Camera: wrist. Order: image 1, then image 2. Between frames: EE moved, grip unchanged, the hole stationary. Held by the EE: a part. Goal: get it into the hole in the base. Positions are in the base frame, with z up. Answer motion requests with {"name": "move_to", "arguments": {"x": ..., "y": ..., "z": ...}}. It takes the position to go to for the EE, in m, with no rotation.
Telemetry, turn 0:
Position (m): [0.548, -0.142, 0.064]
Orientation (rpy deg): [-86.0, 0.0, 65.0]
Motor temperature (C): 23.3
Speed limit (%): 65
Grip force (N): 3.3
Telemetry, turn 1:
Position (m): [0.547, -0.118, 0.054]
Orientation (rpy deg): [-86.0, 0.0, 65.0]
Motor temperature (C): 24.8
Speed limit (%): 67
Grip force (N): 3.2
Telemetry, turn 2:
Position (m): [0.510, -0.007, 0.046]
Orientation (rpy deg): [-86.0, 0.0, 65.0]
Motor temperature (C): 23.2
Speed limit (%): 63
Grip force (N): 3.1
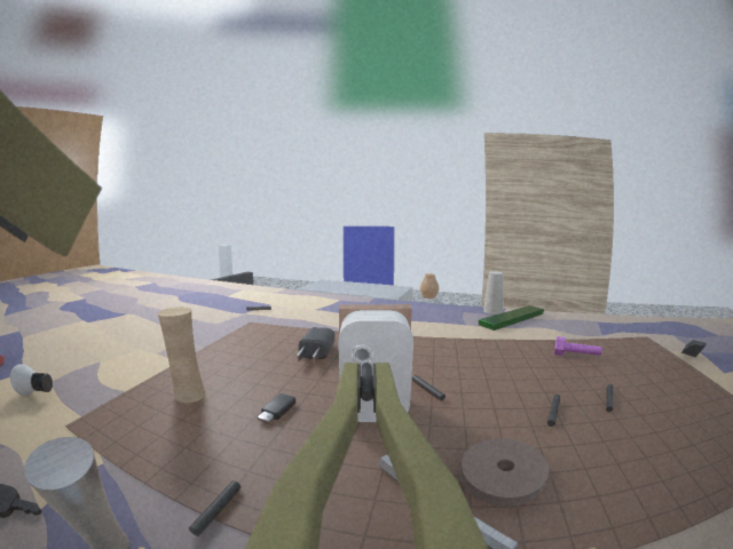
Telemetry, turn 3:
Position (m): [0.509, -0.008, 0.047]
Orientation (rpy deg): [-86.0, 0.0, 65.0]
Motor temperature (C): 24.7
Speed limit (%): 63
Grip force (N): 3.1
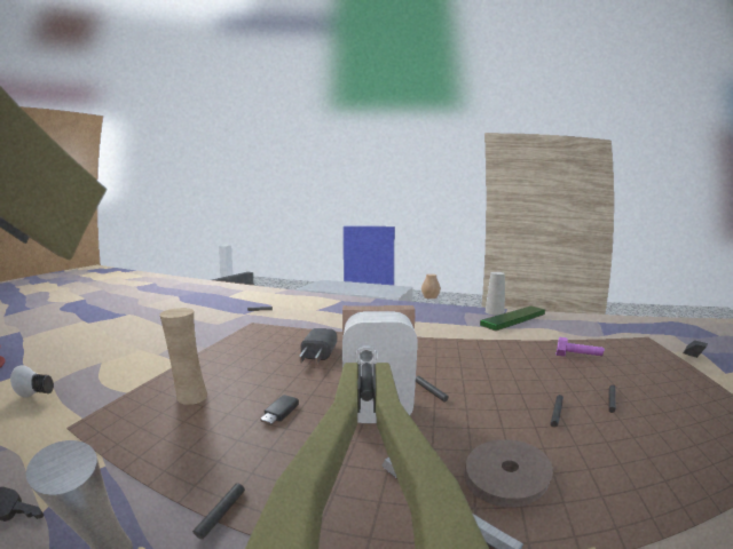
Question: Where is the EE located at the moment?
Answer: [0.509, -0.008, 0.047]

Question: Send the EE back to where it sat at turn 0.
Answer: {"name": "move_to", "arguments": {"x": 0.548, "y": -0.142, "z": 0.064}}

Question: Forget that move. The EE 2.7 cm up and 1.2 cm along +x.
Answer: {"name": "move_to", "arguments": {"x": 0.521, "y": -0.008, "z": 0.074}}
